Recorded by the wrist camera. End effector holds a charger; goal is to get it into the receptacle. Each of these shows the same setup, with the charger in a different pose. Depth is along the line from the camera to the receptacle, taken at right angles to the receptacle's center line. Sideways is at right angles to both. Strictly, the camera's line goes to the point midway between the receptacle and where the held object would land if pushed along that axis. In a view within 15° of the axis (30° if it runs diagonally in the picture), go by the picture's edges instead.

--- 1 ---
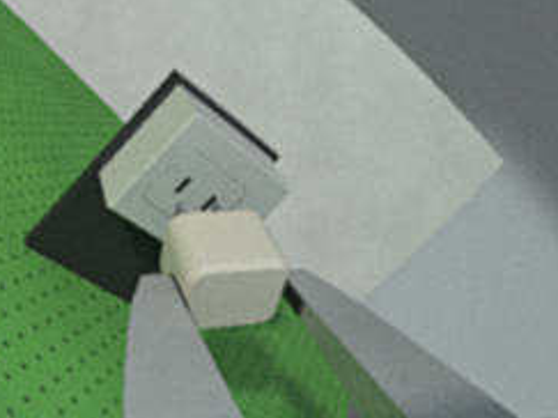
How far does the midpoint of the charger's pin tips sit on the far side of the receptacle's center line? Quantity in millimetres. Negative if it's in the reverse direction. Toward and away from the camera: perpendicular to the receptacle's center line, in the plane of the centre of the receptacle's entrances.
0.0
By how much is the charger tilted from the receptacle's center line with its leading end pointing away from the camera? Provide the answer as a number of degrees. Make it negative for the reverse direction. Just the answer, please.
-2
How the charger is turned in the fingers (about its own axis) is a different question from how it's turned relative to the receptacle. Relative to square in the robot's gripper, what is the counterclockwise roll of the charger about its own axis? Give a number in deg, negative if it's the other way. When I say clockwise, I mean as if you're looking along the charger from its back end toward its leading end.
0

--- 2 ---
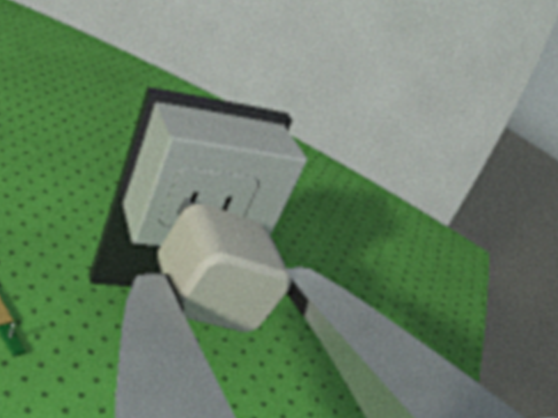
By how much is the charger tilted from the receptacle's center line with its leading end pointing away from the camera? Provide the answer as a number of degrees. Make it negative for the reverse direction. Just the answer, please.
3
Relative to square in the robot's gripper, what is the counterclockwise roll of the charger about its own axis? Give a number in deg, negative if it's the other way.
-21

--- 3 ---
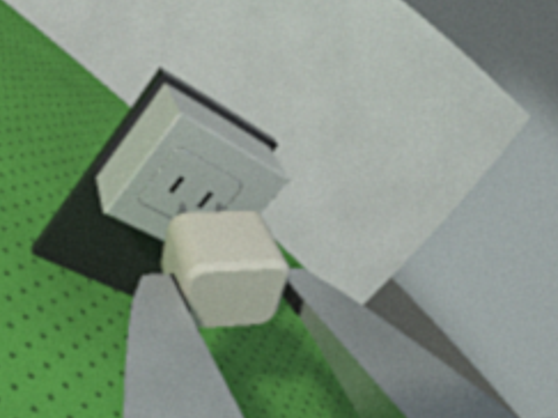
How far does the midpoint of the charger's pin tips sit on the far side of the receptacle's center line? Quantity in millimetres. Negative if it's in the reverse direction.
2.6
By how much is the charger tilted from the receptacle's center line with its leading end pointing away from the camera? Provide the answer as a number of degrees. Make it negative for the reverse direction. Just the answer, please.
0
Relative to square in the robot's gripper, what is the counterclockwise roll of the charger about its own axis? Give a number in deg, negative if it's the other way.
0
